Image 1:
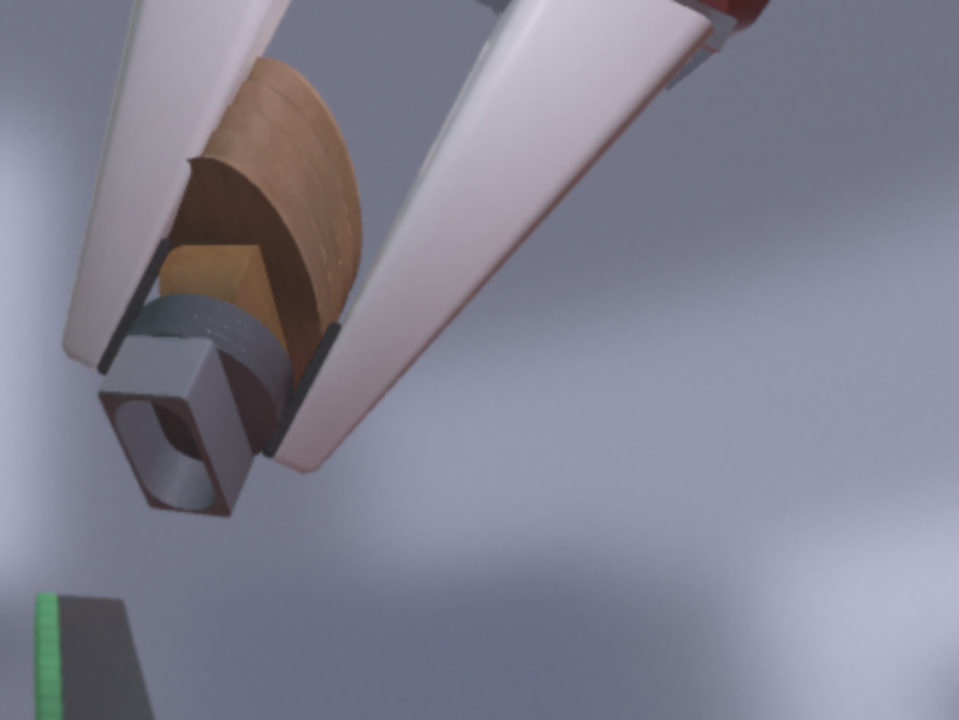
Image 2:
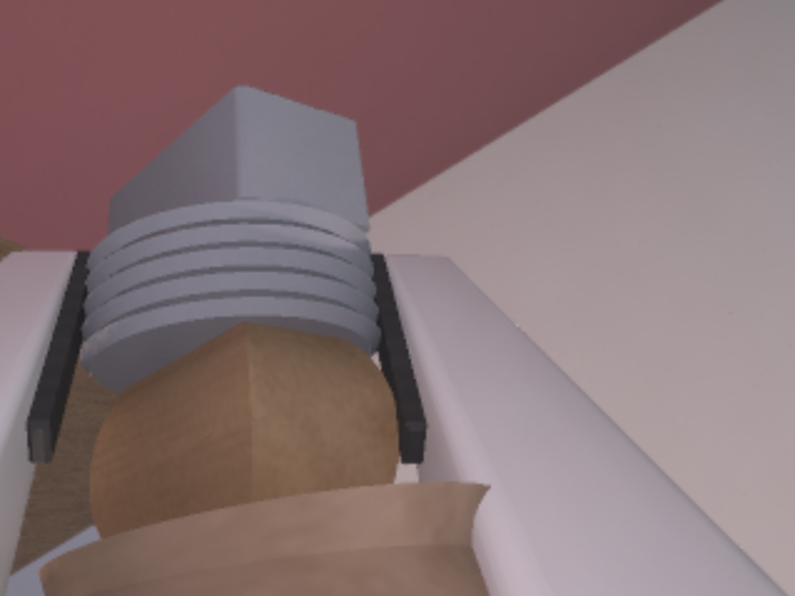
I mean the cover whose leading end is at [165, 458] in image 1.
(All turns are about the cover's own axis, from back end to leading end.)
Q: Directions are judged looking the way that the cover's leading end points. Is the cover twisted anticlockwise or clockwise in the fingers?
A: Clockwise

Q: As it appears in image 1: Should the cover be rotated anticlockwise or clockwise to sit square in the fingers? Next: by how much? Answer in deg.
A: 31.8° clockwise

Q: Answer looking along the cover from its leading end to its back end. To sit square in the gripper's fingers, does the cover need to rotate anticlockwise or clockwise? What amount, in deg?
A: 31.8° clockwise

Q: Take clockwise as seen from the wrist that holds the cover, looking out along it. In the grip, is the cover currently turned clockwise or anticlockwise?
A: Clockwise
